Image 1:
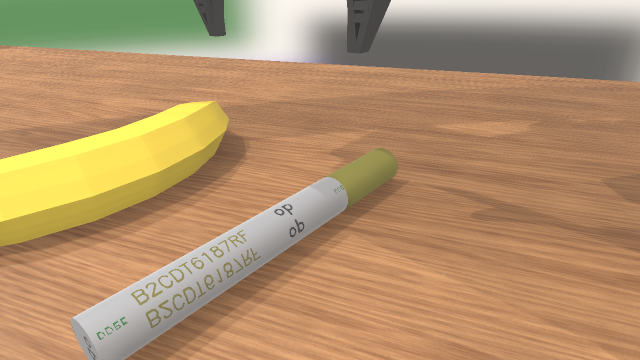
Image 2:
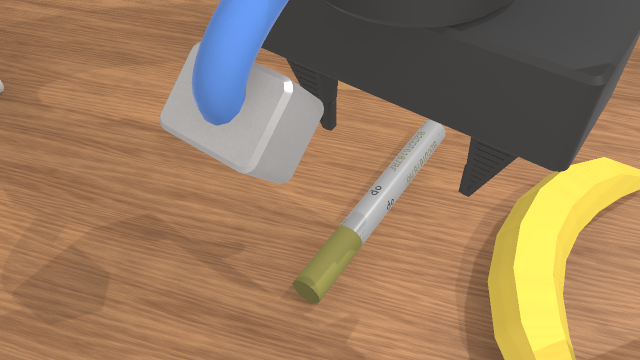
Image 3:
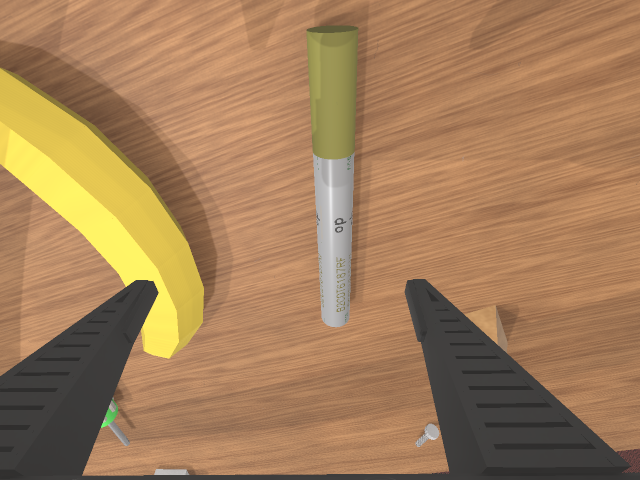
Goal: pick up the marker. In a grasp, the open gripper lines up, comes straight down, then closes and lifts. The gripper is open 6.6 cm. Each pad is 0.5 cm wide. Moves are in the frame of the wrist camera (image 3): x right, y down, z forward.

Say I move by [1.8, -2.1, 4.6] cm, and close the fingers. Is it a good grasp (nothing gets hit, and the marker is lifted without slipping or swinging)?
No.

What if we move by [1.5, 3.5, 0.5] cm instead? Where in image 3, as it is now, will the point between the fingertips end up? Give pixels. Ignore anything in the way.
[335, 410]

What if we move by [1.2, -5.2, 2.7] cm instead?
[323, 124]

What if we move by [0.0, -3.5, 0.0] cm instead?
[281, 155]

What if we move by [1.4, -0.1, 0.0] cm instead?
[335, 282]
